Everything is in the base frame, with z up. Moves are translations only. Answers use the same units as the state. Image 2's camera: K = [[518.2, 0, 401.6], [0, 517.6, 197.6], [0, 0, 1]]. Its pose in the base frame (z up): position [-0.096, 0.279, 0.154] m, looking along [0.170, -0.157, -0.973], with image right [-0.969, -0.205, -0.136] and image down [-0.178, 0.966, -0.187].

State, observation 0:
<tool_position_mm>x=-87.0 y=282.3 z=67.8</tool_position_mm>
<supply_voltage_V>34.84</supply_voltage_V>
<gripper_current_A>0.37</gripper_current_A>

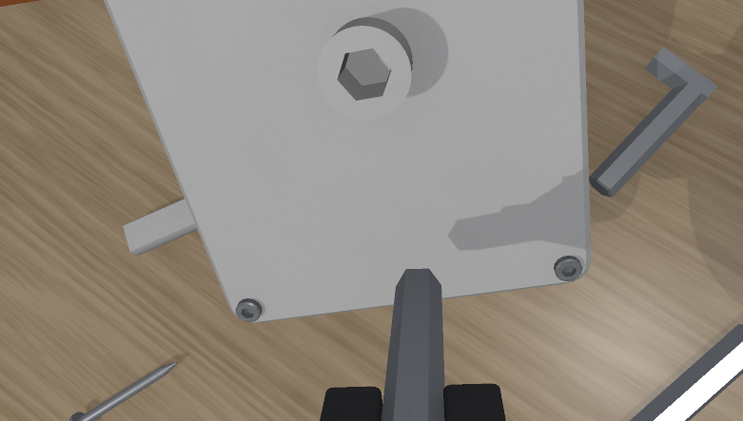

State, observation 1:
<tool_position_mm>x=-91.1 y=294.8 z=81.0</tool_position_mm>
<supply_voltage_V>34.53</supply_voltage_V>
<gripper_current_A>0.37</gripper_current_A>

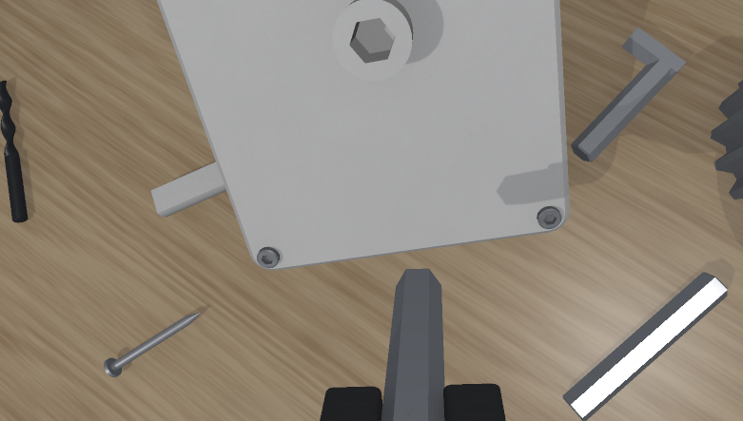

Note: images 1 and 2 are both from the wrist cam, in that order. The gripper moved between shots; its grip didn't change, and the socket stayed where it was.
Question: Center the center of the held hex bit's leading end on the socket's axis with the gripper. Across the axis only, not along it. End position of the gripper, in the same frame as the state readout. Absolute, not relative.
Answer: x=-78.4 y=265.1 z=105.7

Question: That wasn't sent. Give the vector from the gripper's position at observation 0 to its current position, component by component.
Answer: x=-4.1 y=12.5 z=13.2

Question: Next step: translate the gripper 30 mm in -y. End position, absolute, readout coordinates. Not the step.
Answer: x=-91.1 y=264.8 z=81.0
